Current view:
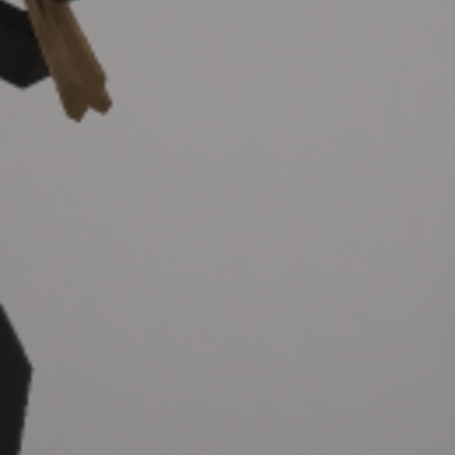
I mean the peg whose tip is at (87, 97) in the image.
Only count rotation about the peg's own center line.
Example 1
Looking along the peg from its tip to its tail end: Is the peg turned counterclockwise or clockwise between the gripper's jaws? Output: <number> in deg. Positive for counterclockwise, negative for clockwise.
-10
